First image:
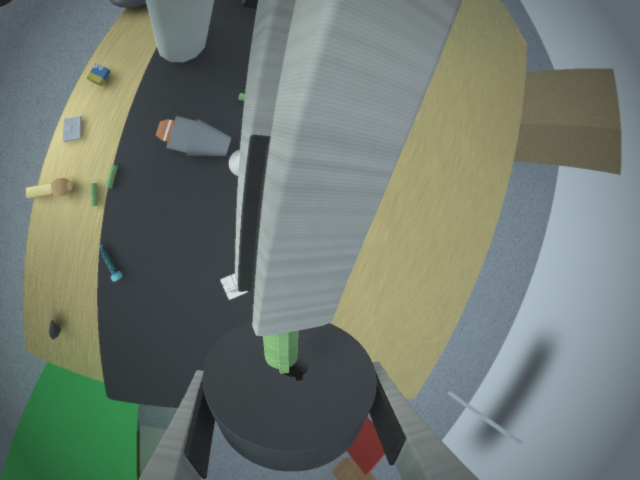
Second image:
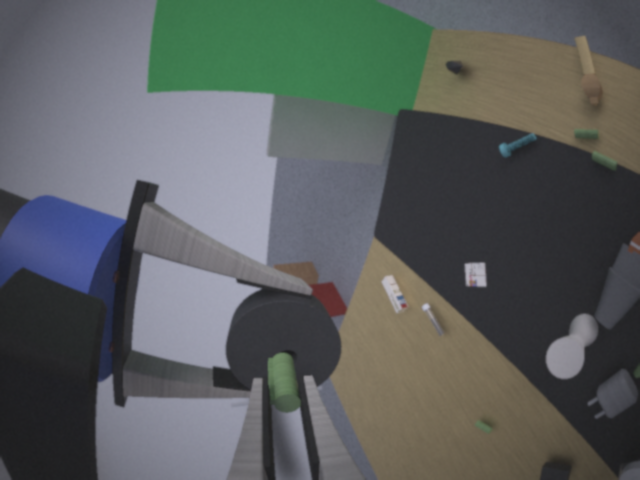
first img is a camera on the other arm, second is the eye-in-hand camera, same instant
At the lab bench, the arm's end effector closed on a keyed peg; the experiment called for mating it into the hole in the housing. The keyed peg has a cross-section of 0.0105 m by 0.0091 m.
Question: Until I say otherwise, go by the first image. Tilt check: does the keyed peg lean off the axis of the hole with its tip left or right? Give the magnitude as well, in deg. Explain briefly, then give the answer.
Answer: Tip at (281,356)
10 mm back along its center line: (280,331)
If it were straight, that would be at (280,331)
The difference has a component of 0.3 px left
At about 3.96 px/mm, that's 0.3 / 3.96 = 0.1 mm
Its tail end leans asin(0.1 / 10) = 1° that way, so its tip points right
So: Right, 1 deg
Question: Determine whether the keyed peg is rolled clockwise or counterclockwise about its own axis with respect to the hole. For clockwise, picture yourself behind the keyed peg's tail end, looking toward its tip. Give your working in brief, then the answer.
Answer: Across its tip, its midline runs from (265,357) to (297,354)
Matched to the hole, that would run from (265,359) to (296,352)
So it's rolled about 9° clockwise
So: Clockwise
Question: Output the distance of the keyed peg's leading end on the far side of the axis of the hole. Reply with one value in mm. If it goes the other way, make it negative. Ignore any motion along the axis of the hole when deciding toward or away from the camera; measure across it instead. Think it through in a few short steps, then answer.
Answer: The first image: tip at (281,356), hole at (294,365)
The second image: tip at (282,361), hole at (287,358)
Let g be the gap along the axis, d the offset away from the first image's camera, and s the offset to the right in the first image
s ≈ -3.8 mm
In the first image it looks 2.5 mm out along the axis: 0.61 g + 0.79 d + 0.03 s = 2.5
In the second image it looks -2.5 mm across the axis (right is positive): 0.89 d - 0.45 s = -2.5
Solving: g = 10.4 mm, d = -4.7 mm
So: -4.7
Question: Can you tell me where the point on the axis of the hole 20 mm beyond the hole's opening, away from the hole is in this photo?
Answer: (295,320)
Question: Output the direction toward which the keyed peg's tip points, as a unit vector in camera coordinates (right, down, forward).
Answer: [-0.08, 0.89, 0.44]
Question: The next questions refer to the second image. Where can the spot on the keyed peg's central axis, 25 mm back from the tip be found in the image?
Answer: (287,400)
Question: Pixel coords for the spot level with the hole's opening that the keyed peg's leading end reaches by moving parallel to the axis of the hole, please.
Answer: (280,349)
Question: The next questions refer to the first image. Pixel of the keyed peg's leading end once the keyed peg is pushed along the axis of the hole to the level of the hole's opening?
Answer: (281,377)
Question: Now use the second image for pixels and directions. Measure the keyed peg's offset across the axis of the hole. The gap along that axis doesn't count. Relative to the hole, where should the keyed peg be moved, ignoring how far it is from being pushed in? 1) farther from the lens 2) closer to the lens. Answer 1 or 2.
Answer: 1
